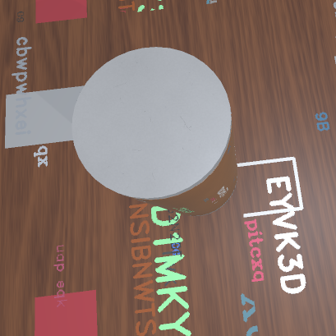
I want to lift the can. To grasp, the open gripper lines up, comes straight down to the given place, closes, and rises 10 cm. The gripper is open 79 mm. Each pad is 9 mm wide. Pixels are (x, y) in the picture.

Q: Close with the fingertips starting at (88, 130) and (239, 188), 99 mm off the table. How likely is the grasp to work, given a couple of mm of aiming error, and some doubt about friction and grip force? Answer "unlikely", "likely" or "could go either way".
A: likely
